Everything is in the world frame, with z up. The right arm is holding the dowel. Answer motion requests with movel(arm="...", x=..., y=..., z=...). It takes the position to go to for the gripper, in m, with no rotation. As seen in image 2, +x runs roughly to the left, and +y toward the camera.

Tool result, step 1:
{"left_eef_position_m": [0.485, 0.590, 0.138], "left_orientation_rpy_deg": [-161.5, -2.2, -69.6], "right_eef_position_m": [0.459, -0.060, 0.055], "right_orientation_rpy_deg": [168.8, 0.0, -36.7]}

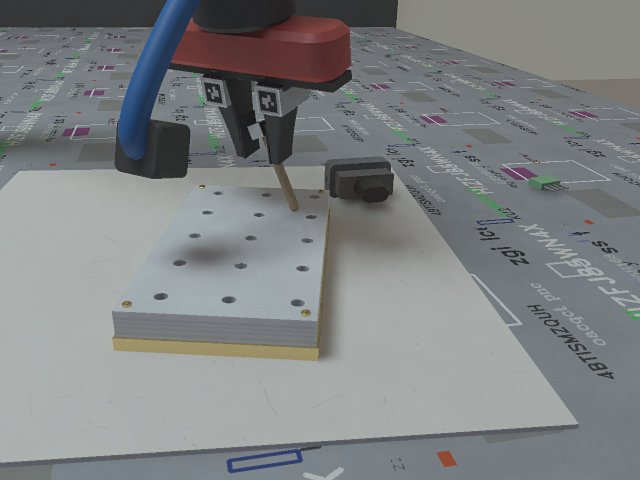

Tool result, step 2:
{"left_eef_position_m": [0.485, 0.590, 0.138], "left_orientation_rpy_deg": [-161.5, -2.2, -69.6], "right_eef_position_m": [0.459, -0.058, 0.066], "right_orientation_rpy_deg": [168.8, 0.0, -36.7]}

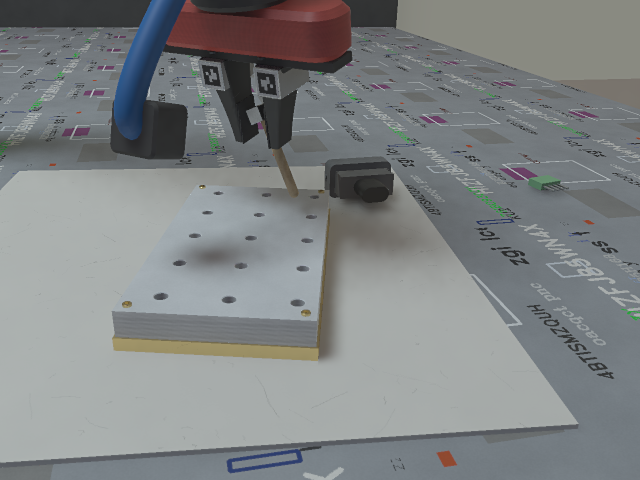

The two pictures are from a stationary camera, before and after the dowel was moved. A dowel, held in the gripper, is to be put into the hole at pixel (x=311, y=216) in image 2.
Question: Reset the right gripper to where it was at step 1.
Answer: movel(arm="right", x=0.459, y=-0.060, z=0.055)
